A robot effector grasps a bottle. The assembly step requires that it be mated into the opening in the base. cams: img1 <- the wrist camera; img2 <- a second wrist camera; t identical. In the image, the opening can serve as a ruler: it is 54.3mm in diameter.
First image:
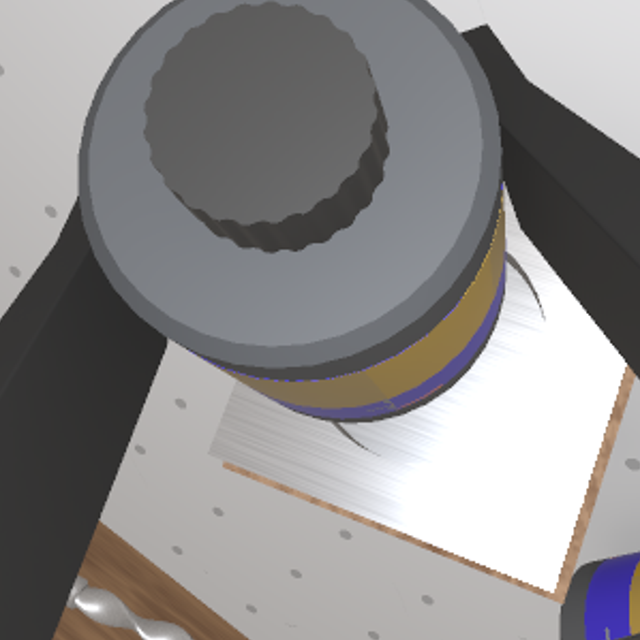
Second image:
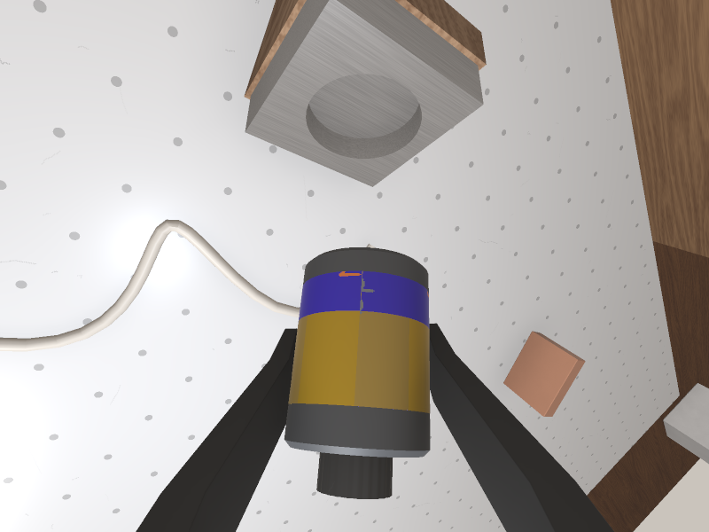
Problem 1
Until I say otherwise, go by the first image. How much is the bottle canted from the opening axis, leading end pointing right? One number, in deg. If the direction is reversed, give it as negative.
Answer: -3
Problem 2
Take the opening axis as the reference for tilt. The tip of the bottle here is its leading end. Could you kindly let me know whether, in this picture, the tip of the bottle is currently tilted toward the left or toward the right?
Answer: The tip is tilted toward the left.
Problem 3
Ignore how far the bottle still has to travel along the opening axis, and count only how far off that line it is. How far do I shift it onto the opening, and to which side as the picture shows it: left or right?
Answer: 1.5 mm to the right
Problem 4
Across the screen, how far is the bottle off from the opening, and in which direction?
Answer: 1.5 mm to the left
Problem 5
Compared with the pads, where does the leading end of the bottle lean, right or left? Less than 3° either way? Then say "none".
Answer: Left
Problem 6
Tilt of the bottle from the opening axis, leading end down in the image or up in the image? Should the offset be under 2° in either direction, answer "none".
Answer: none
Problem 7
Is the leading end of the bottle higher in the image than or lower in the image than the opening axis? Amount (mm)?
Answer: Lower, 1.1 mm
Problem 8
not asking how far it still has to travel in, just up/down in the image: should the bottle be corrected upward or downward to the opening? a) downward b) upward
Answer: b
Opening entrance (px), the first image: (421, 338)
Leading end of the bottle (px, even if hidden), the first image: (355, 272)
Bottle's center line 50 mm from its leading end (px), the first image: (302, 184)
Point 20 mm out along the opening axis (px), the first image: (409, 323)
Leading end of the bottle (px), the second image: (366, 271)
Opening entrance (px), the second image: (363, 122)
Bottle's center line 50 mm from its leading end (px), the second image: (359, 405)
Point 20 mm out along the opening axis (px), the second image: (363, 156)
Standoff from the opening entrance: 75.8 mm
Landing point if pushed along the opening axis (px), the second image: (367, 121)
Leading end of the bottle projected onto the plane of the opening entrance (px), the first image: (415, 343)
